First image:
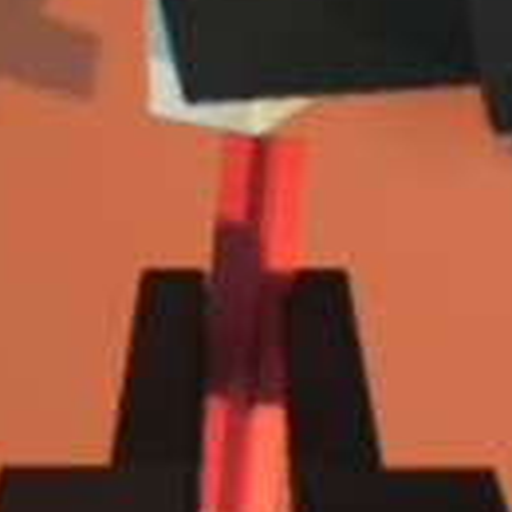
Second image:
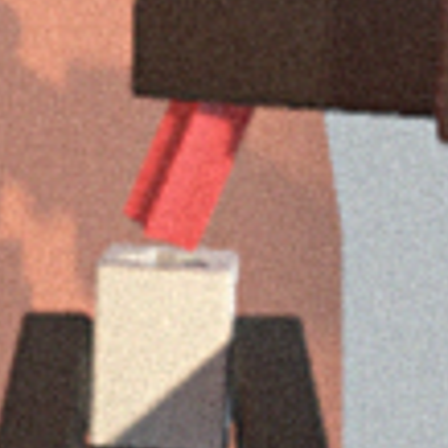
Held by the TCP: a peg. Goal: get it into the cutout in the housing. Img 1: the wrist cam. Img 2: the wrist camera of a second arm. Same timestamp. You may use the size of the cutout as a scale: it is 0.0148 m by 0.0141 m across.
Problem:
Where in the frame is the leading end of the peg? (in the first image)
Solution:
(262, 135)
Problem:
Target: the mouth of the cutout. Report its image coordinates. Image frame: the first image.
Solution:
(234, 102)
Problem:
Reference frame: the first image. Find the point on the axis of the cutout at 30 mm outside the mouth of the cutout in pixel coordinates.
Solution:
(236, 293)
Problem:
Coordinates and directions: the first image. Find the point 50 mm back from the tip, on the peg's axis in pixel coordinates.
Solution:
(228, 501)
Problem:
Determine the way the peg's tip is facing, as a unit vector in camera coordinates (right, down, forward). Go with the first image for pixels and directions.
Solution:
[0.10, -0.99, 0.10]
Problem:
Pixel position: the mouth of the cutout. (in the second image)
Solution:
(168, 258)
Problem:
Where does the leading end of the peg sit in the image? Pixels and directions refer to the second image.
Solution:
(162, 232)
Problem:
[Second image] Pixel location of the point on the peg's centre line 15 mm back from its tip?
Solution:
(204, 134)
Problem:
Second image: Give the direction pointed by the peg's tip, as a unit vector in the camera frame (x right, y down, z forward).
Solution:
[-0.38, 0.91, 0.15]
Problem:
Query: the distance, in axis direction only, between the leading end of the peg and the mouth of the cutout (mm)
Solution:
4.4 mm
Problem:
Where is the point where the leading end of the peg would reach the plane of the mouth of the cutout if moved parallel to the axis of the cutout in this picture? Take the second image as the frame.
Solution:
(161, 263)
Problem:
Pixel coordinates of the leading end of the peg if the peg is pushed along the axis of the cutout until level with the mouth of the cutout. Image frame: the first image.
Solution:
(262, 106)
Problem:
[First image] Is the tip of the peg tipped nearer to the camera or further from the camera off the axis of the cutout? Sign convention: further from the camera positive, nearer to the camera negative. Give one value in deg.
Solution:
21.0
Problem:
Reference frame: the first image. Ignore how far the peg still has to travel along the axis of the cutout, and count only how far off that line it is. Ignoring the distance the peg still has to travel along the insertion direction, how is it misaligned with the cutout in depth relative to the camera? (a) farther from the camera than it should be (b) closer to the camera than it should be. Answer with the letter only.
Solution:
b
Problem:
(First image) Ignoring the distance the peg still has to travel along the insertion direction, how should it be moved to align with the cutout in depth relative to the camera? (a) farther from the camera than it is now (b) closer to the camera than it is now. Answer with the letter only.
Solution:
a
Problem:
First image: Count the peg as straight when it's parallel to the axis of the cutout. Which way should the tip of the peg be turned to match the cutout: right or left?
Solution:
Left
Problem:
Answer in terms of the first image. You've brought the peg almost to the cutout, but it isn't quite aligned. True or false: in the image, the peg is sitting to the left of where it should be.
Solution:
False
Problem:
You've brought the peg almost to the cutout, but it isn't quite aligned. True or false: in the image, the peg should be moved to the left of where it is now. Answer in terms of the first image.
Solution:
True
